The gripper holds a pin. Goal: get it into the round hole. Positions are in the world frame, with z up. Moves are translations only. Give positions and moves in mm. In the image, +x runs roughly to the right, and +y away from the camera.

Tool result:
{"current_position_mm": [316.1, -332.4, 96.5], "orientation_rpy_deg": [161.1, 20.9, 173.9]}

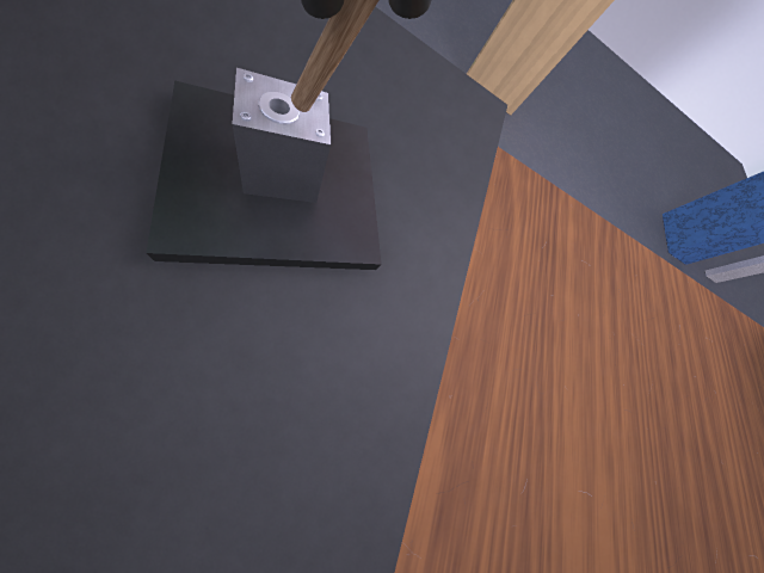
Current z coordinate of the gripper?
96.5
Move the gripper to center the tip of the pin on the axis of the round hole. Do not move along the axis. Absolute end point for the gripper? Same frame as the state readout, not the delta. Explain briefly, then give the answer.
Now at [316.1, -332.4, 96.5]
Move by [-9.5, 4.5, 0.0]
x: 316.1 - 9.5 = 306.6
y: -332.4 + 4.5 = -327.9
z: 96.5 + 0.0 = 96.5
=> [306.6, -327.9, 96.5]
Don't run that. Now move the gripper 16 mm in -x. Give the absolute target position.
[300.1, -332.4, 96.5]
